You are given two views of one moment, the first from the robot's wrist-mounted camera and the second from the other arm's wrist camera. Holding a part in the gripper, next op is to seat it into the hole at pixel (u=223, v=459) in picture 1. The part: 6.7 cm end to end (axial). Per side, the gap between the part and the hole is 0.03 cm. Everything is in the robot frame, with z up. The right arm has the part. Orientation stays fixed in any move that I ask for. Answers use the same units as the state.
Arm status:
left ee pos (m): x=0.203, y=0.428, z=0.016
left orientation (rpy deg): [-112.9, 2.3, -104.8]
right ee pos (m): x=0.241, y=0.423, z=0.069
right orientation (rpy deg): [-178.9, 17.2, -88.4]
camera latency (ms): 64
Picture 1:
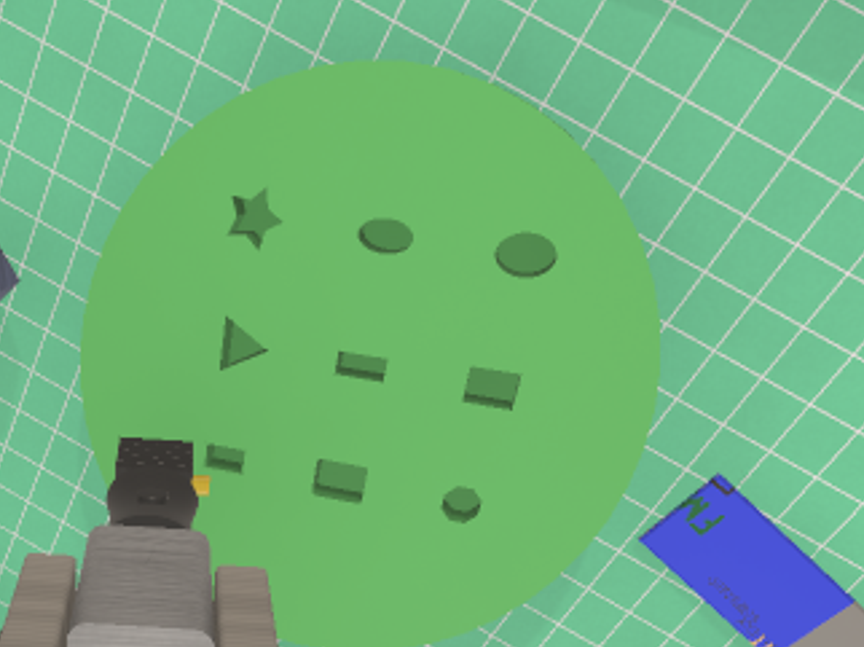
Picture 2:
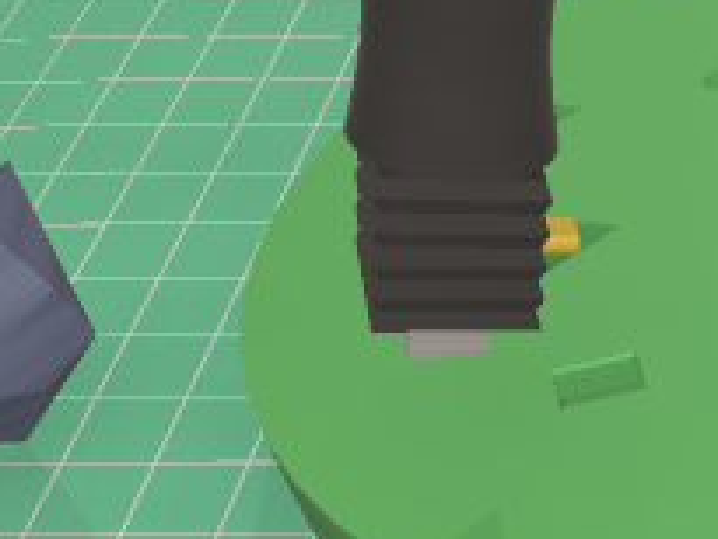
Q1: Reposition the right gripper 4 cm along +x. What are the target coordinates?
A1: x=0.281, y=0.423, z=0.069
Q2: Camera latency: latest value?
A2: 64 ms
